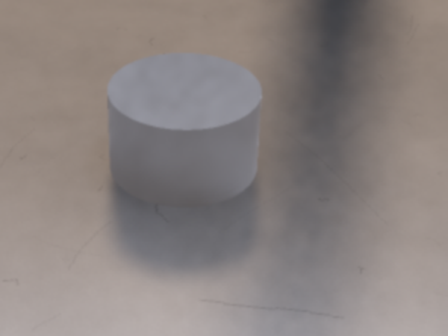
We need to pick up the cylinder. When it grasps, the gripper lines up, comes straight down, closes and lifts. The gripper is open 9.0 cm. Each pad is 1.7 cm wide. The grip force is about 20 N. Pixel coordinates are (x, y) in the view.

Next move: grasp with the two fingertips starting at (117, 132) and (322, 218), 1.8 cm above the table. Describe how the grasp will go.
A finger hits the cylinder on the way in.
